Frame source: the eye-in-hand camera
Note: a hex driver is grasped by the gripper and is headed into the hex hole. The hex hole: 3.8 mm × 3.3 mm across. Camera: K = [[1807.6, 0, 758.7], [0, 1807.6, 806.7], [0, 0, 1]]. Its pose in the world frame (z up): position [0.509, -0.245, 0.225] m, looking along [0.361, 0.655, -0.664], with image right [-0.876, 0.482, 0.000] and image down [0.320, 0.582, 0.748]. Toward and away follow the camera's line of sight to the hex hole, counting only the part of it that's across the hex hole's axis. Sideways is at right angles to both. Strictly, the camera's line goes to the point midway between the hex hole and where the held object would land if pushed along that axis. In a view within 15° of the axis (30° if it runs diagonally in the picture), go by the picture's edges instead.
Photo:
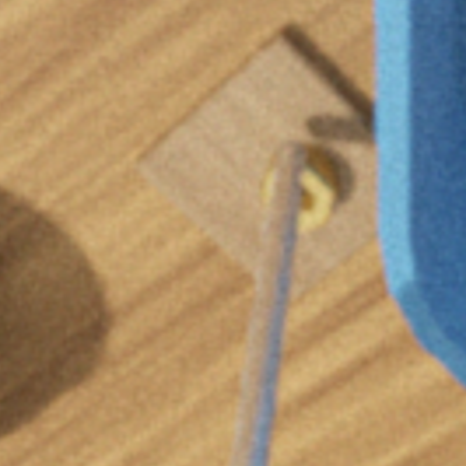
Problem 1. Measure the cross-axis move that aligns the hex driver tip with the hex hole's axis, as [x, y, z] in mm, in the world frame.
[3.1, 4.5, 0.0]
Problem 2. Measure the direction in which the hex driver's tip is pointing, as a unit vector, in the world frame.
[0.07, -0.07, -1.00]
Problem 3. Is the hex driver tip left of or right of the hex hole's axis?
Left
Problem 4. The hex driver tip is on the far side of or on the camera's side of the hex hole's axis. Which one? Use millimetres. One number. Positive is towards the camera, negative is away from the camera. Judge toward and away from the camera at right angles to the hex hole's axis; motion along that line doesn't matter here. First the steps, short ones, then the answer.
Tip at [291, 151], hex hole at [297, 199]
Gap along the axis ≈ 0.3 mm
Pushed straight in, it lands at [292, 150]
Its miss has a component of 43.8 px towards the camera
Scale that way ≈ 8.49 px/mm
Offset = 43.8 / 8.49 = 5.2 mm
So: 5.2
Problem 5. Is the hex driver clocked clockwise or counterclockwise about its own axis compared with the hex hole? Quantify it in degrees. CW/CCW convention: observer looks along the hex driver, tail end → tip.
Can't tell exactly from this view: probably between 28° clockwise and 4° counterclockwise. A closer look or another angle would help.
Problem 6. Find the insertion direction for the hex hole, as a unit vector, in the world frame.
[0.00, 0.00, -1.00]
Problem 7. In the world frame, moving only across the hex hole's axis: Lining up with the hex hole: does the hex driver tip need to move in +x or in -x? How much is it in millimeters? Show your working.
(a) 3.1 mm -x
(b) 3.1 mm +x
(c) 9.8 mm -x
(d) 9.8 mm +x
Move right ≈ 2.0 mm, along [-0.57, 0.82, 0.00]
Move away from the camera ≈ 5.2 mm, along [0.82, 0.57, 0.00]
x: 2.0 × -0.57 + 5.2 × 0.82 = 3.1 mm
So: b
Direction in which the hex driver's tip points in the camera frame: [-0.09, -0.76, 0.64]
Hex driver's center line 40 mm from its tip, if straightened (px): [212, 385]
